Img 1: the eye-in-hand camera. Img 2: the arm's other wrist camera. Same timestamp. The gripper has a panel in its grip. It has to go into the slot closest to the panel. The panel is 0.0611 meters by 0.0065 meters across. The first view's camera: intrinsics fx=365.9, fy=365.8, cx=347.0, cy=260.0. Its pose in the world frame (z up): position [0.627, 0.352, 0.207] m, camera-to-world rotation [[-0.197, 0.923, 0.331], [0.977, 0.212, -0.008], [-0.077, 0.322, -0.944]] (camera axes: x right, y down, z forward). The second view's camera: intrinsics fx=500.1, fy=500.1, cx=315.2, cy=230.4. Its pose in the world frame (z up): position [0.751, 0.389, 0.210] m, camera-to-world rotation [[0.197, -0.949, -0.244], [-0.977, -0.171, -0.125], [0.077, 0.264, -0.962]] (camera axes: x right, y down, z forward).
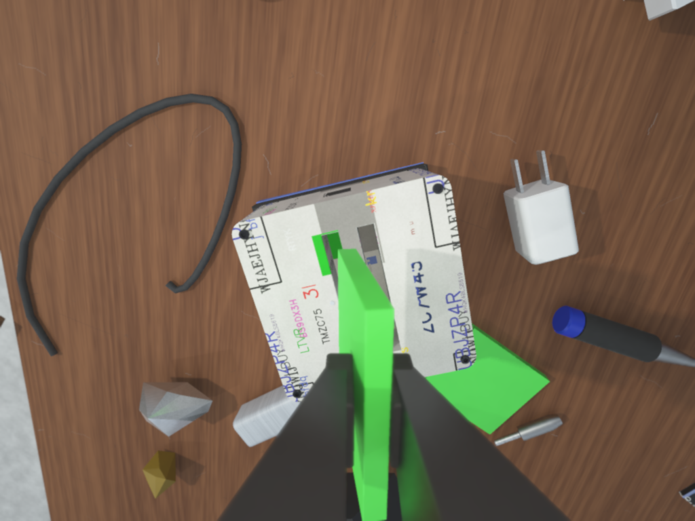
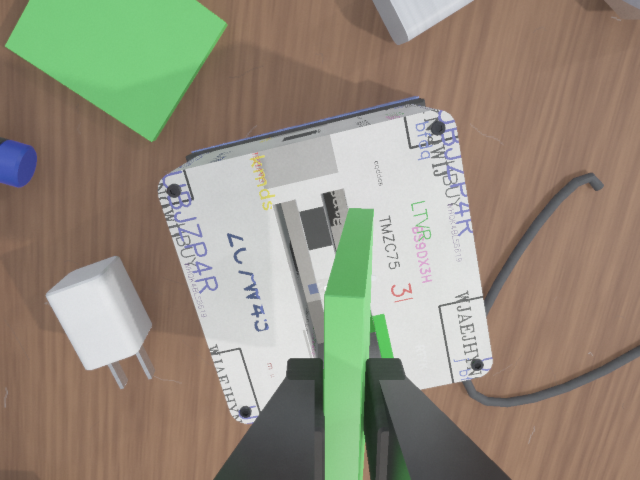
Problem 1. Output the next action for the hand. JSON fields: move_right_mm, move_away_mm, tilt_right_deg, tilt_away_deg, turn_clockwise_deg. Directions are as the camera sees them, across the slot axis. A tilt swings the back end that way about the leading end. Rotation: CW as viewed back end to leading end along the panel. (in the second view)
{"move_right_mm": 0.0, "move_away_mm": 0.3, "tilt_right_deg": 8, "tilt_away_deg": 0, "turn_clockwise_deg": -13}
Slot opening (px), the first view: (346, 299)
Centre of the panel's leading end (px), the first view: (347, 326)
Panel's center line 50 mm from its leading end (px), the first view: (373, 414)
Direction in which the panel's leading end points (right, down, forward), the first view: [-0.14, -0.28, 0.95]
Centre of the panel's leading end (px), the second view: (358, 313)
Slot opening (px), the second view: (352, 282)
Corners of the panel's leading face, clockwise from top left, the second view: (349, 207), (374, 208), (367, 407), (345, 405)
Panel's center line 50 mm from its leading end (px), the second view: (343, 438)
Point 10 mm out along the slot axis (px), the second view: (355, 294)
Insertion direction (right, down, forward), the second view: [0.00, -0.28, 0.96]
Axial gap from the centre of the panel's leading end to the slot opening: 24 mm
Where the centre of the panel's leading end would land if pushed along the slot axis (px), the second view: (352, 281)
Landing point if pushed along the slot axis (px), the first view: (346, 300)

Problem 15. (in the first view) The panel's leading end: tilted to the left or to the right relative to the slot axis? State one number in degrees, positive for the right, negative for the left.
-8
